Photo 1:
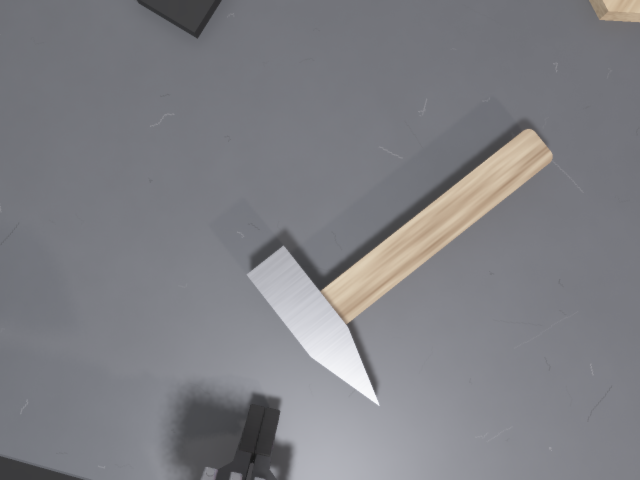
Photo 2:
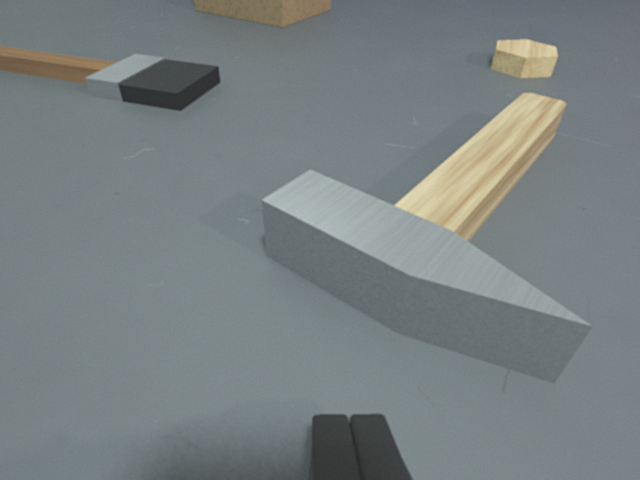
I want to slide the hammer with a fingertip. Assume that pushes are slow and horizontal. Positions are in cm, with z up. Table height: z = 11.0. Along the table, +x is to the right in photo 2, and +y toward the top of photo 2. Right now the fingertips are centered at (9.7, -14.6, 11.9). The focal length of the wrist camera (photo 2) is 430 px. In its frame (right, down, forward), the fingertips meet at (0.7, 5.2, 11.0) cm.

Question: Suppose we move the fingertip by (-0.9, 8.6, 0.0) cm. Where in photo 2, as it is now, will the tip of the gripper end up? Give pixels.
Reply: (316, 230)

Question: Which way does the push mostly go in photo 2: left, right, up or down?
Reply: up

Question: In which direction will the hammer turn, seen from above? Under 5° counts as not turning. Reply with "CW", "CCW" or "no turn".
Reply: CW

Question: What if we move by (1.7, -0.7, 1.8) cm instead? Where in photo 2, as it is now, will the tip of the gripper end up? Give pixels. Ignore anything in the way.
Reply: (433, 436)

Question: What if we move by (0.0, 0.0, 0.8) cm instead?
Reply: (350, 428)

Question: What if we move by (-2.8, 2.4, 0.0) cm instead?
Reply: (250, 361)
